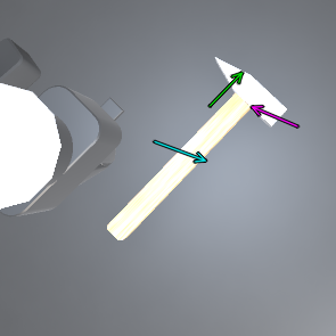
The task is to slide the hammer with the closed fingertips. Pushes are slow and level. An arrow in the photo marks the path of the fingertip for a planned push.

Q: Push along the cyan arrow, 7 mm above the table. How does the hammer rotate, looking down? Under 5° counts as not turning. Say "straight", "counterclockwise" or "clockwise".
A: counterclockwise
